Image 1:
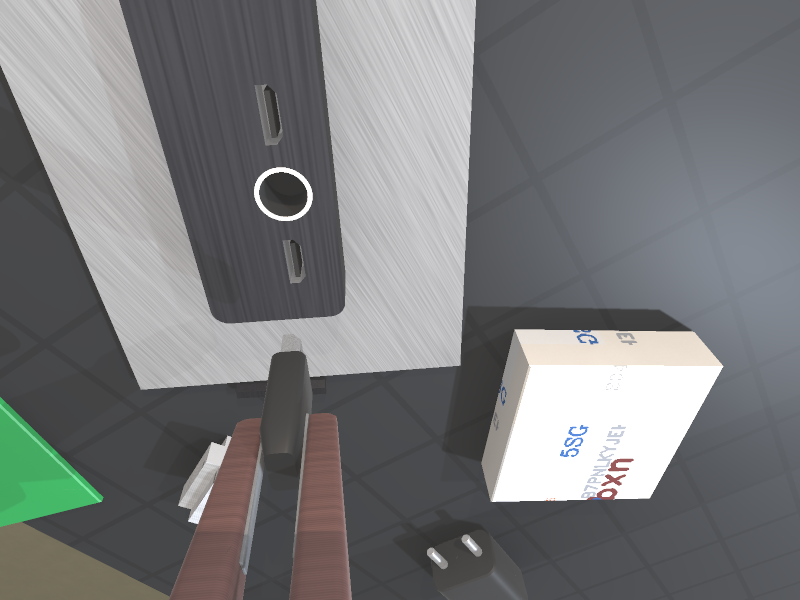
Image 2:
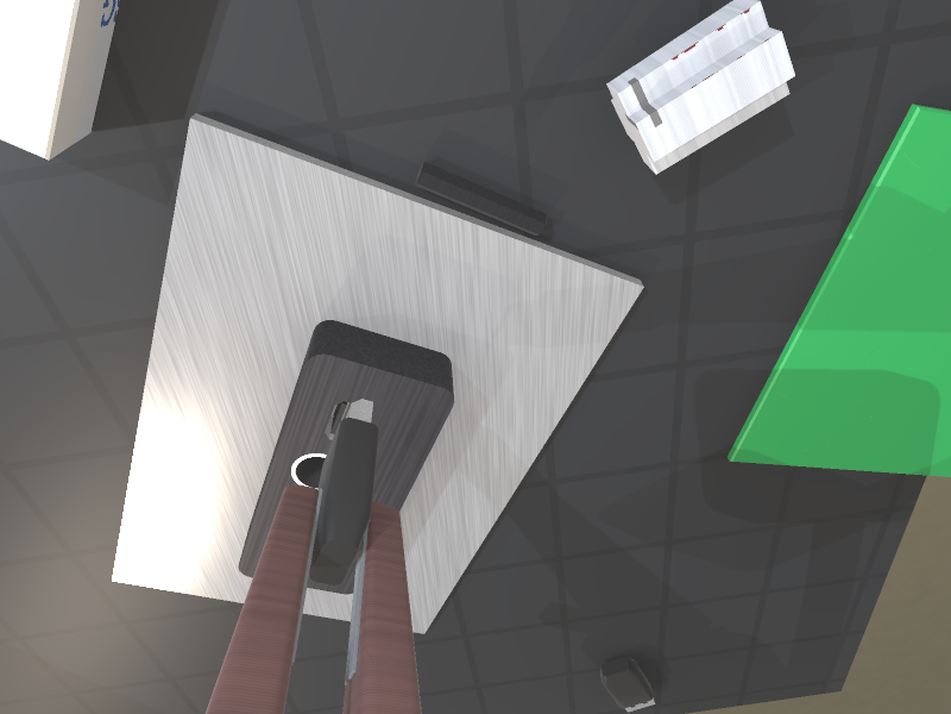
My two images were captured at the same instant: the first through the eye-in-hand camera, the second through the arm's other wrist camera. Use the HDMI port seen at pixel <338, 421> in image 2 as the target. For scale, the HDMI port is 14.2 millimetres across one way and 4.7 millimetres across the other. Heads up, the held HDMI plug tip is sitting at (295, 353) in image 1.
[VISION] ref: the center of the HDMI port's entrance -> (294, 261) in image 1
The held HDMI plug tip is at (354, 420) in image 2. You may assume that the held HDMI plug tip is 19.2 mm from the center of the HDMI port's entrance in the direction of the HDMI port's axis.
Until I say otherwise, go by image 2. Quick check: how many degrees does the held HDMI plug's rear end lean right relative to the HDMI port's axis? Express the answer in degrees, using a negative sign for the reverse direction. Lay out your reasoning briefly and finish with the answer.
Tip at (354, 420)
30 mm back along its center line: (339, 522)
If it were straight, that would be at (342, 522)
The difference has a component of 2.7 px left
At about 5.29 px/mm, that's 2.7 / 5.29 = 0.5 mm
Its rear end leans asin(0.5 / 30) = 1° that way, so its tip points right
=> -1
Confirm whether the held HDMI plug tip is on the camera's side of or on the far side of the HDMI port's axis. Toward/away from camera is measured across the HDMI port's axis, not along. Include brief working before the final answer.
Image 2: tip at (354, 420), HDMI port at (338, 421)
Image 1: tip at (295, 353), HDMI port at (294, 261)
Let g be the gap along the axis, d the offset away from image 2's camera, and s the offset to the right in image 2
s ≈ 4.0 mm
In image 2 it looks -0.6 mm out along the axis: 0.66 g + 0.76 d - 0.01 s = -0.6
In image 1 it looks 24.8 mm out along the axis: 0.52 g - 0.76 d + 0.38 s = 24.8
Solving: g = 19.3 mm, d = -17.5 mm
=> Camera's side
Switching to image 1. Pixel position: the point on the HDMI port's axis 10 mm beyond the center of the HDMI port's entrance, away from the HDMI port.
(291, 280)
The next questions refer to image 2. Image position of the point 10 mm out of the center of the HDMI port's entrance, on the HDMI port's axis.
(334, 446)
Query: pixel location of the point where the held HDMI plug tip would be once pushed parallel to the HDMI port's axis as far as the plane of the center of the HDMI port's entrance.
(361, 371)
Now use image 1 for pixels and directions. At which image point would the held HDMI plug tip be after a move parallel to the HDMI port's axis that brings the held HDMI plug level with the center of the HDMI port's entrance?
(300, 312)
